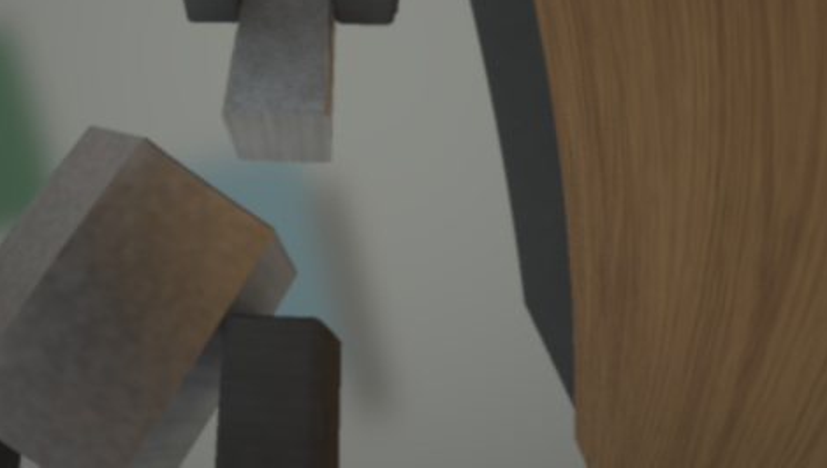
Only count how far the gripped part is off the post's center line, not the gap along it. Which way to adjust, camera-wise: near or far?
Far.
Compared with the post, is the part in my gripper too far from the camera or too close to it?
It's too close to the camera.
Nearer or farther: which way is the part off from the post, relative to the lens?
Nearer
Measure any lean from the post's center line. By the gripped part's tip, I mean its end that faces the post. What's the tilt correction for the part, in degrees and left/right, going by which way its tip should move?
25° left
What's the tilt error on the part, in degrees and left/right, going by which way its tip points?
25° right
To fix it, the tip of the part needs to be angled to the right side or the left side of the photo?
It needs to be angled to the left side.
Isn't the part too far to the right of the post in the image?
No
